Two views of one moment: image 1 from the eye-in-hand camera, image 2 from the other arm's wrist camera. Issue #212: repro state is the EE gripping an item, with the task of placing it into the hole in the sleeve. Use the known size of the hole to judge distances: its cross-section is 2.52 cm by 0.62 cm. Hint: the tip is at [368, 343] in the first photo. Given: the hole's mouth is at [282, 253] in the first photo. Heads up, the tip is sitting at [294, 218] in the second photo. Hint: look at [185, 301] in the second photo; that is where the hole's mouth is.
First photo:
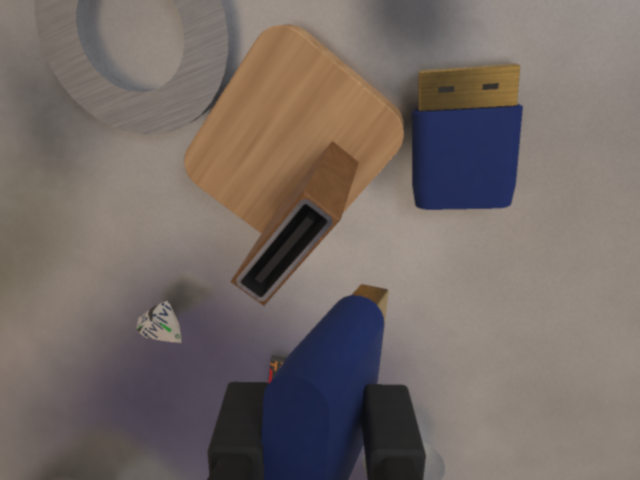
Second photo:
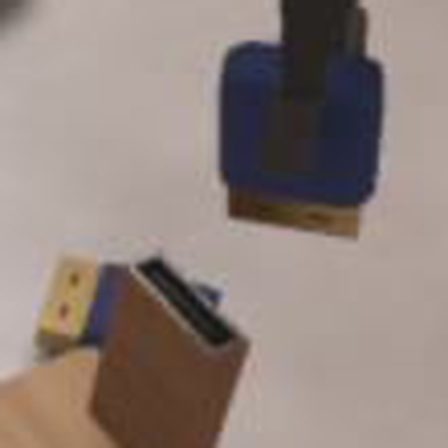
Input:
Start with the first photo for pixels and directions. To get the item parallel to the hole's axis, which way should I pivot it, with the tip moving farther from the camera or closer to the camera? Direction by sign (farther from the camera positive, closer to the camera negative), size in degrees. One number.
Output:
-7

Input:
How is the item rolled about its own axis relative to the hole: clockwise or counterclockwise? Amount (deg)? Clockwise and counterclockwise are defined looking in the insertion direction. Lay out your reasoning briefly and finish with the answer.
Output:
Across its tip, its midline runs from [354, 339] to [382, 346]
Matched to the hole, that would run from [357, 333] to [378, 353]
So it's rolled about 36° counterclockwise
Answer: counterclockwise, 36°

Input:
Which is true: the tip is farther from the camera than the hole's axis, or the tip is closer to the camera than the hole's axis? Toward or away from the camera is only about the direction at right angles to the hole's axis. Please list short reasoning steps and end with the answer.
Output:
The first photo: tip at [368, 343], hole at [282, 253]
The second photo: tip at [294, 218], hole at [185, 301]
Let g be the gap along the axis, d the offset away from the first photo's camera, and s the offset to the right in the first photo
s ≈ 22.4 mm
In the first photo it looks 8.3 mm out along the axis: 0.51 g + 0.84 d - 0.19 s = 8.3
In the second photo it looks 19.5 mm out along the axis: 0.74 g - 0.21 d + 0.64 s = 19.5
Solving: g = 9.6 mm, d = 9.1 mm
Answer: farther
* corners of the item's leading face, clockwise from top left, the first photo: [360, 283], [389, 288], [375, 400], [349, 392]
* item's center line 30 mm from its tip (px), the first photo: [313, 432]
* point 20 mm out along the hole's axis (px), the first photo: [255, 304]
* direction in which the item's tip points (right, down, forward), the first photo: [0.36, -0.24, 0.90]
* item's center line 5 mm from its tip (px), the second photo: [295, 199]
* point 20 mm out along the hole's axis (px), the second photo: [208, 219]
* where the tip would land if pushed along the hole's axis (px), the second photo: [281, 256]
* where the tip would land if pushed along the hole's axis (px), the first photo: [371, 316]
